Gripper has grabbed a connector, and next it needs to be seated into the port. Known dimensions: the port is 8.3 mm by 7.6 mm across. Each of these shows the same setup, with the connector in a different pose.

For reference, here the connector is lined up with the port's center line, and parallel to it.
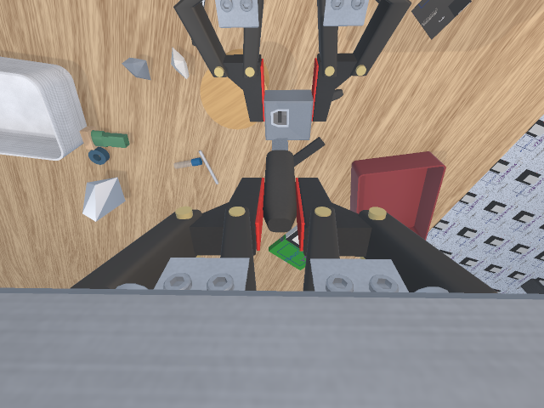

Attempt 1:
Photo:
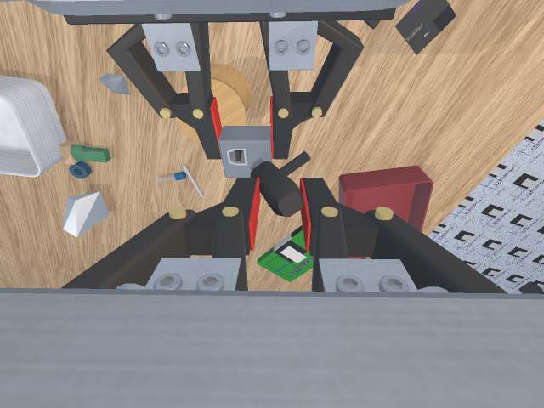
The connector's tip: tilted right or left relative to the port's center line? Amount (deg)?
left, 11.7°
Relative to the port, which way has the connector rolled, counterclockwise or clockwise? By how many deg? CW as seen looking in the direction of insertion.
counterclockwise, 28.1°
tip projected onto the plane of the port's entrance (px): (259, 159)
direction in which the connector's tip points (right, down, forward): [-0.26, -0.33, 0.91]

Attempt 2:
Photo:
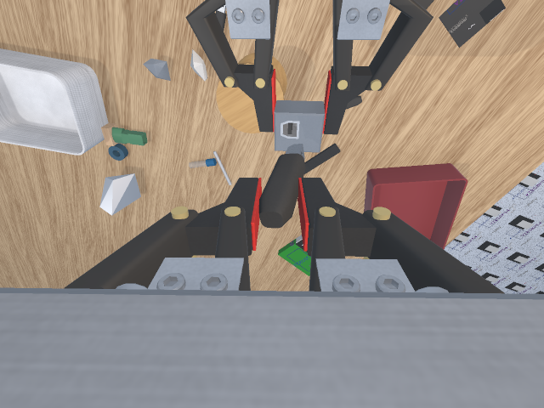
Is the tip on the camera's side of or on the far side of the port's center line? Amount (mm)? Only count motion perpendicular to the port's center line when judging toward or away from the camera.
camera's side, 0.1 mm
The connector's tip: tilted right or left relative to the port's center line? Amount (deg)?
right, 8.2°
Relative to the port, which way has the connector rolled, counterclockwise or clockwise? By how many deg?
counterclockwise, 12.0°
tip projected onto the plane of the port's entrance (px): (297, 130)
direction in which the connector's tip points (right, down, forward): [0.24, -0.59, 0.77]
